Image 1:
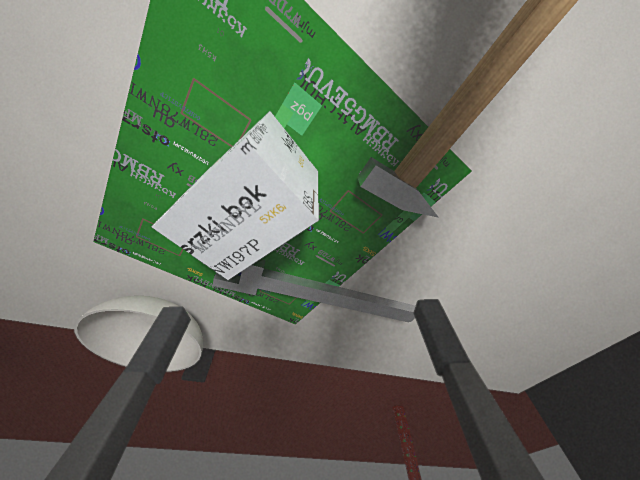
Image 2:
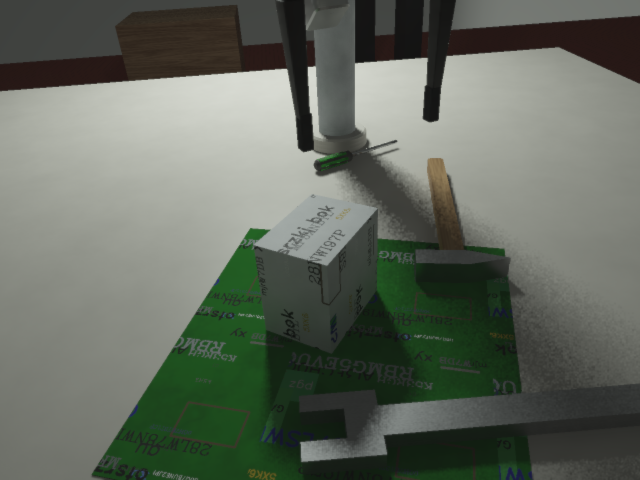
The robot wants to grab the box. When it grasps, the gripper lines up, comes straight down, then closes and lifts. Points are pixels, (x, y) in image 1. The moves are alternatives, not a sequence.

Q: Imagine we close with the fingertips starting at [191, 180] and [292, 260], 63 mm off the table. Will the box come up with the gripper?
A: Yes

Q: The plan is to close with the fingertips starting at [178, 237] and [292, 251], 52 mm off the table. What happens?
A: It slips out as the fingers close.

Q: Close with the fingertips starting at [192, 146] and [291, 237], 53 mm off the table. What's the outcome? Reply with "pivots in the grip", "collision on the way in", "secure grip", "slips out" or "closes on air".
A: secure grip
